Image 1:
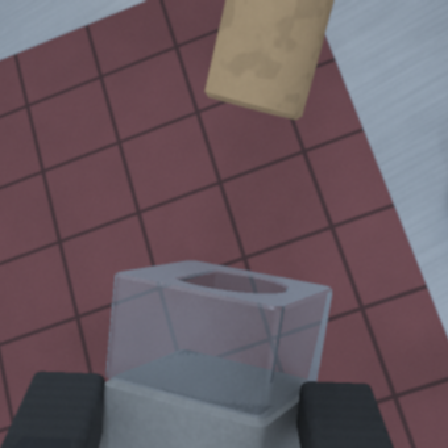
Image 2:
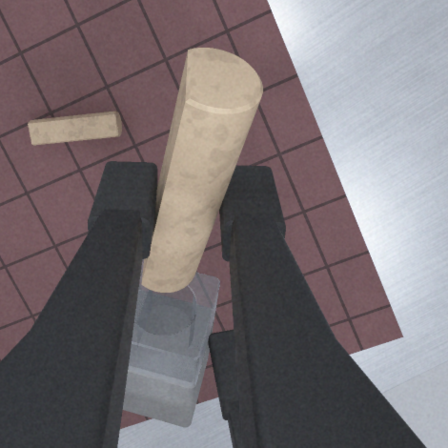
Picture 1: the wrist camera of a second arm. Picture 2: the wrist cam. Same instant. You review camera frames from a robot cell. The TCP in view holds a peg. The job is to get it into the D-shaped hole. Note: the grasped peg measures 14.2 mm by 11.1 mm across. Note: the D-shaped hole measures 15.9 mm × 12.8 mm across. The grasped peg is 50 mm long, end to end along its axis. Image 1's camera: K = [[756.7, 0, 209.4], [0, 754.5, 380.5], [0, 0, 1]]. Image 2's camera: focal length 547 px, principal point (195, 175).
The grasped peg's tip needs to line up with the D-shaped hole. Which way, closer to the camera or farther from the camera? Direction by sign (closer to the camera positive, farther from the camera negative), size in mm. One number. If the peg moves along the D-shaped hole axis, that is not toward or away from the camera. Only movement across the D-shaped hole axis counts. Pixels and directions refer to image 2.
-4.0
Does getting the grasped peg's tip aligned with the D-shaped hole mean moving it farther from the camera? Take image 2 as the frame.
Yes
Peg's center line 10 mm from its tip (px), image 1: (267, 17)
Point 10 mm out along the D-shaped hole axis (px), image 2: (164, 281)
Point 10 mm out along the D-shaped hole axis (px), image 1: (239, 205)
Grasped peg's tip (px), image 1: (245, 105)
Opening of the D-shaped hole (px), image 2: (164, 304)
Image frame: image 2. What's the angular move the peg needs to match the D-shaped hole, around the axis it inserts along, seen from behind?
14 degrees clockwise
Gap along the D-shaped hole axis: 22.2 mm
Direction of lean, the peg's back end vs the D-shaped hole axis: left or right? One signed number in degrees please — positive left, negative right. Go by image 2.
-8
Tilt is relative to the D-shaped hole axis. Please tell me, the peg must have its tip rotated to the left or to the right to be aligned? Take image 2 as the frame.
To the right.
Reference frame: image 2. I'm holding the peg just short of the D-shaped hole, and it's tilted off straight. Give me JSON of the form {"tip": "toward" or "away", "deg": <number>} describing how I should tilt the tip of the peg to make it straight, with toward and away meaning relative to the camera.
{"tip": "toward", "deg": 4}
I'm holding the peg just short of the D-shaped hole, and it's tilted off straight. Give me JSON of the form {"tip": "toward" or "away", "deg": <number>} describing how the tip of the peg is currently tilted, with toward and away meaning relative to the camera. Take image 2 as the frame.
{"tip": "away", "deg": 4}
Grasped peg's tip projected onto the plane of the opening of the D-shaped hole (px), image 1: (221, 284)
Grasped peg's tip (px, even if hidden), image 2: (162, 263)
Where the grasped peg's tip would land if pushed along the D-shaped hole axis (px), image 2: (161, 319)
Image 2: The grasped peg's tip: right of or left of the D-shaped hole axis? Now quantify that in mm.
0.5 mm left
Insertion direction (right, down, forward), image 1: [-0.13, 0.95, 0.29]
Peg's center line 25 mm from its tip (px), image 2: (184, 188)
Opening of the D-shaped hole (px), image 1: (229, 280)
